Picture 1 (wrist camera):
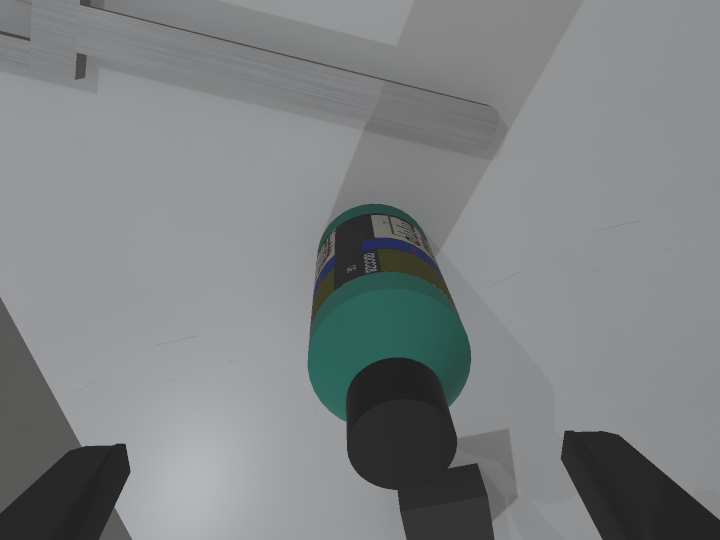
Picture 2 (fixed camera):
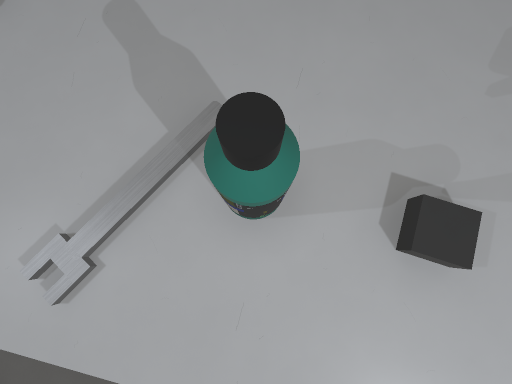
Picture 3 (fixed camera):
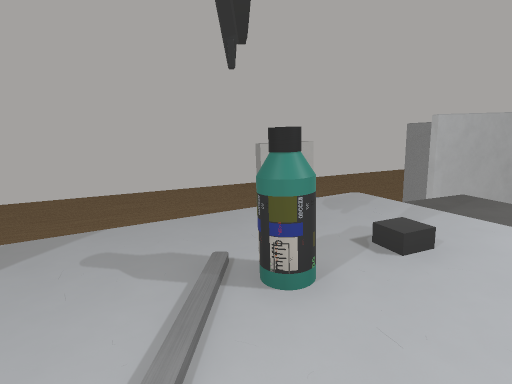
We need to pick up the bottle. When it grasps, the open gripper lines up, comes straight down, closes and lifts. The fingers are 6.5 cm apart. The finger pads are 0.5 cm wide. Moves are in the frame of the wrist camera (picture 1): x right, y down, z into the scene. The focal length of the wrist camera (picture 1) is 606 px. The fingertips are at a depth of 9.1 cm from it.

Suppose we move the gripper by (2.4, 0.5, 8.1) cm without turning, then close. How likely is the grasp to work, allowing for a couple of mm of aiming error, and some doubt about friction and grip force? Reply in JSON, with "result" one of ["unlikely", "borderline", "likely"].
{"result": "borderline"}
